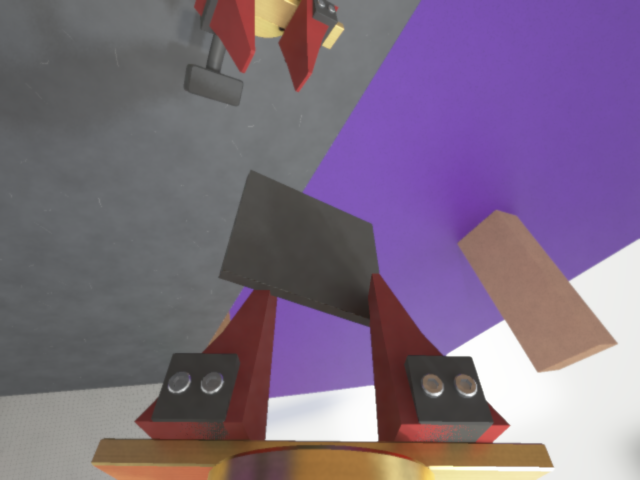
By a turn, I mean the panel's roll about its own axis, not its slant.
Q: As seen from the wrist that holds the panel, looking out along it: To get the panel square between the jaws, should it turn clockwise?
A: no
